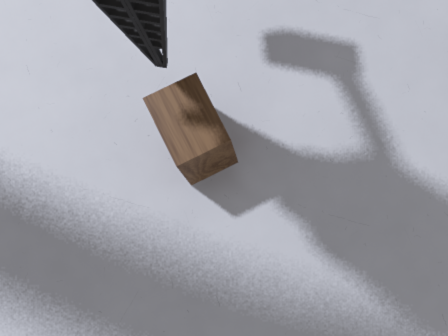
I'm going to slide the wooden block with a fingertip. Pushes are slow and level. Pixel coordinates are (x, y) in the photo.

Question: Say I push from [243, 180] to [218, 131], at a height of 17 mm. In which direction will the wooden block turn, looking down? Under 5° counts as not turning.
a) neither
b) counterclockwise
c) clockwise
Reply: b
